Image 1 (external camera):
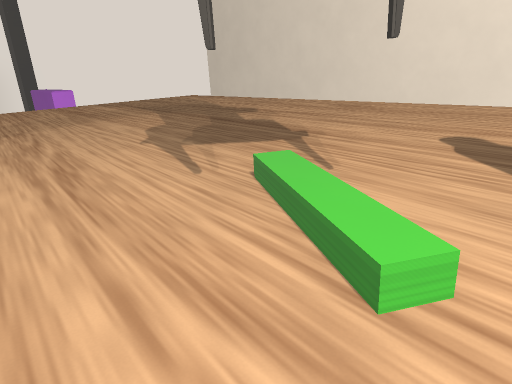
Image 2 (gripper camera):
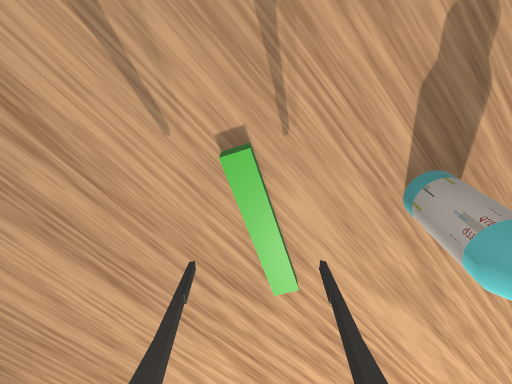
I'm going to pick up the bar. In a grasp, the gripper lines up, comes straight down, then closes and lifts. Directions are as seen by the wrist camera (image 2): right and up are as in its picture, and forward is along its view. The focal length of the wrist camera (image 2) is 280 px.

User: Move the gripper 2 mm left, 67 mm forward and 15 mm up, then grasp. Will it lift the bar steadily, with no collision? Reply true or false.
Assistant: true

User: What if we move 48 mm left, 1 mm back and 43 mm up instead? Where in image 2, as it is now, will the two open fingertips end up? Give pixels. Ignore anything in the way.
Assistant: [115, 193] and [240, 192]

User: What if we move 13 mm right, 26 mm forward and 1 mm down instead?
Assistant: [222, 256] and [329, 255]

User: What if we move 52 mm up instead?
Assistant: [195, 179] and [319, 179]

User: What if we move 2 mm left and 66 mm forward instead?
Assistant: [210, 244] and [299, 244]
